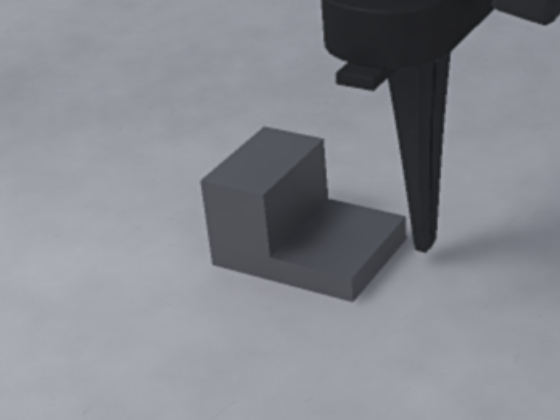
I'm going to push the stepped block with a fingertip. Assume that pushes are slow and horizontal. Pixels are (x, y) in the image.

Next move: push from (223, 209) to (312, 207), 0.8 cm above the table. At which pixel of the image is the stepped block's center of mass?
(286, 213)

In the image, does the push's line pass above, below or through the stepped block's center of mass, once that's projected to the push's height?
Above it

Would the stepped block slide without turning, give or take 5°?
No
